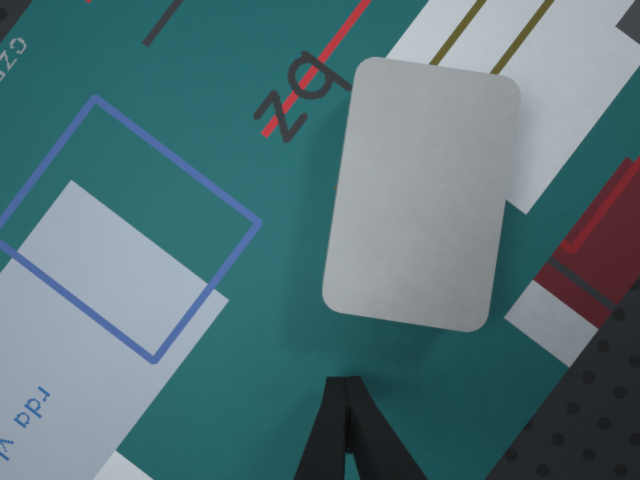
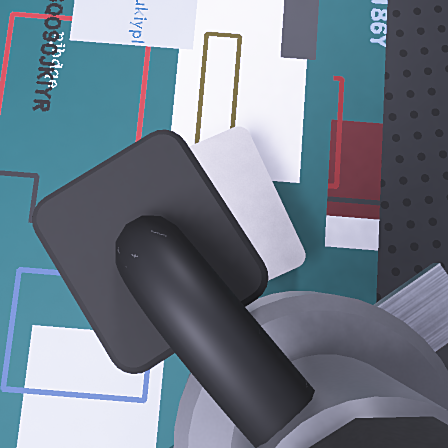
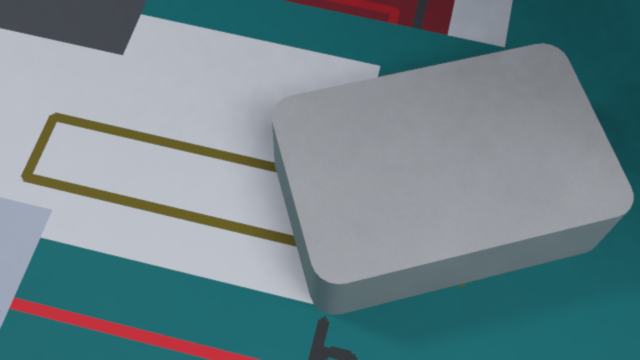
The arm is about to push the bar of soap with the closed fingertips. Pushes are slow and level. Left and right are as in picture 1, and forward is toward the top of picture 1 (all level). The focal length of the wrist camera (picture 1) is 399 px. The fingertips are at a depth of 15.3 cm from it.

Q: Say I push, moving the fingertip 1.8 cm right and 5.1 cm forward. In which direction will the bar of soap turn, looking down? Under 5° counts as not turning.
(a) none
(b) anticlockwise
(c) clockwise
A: a

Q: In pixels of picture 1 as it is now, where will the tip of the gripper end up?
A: (389, 262)

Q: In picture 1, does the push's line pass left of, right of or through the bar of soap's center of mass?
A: Through it
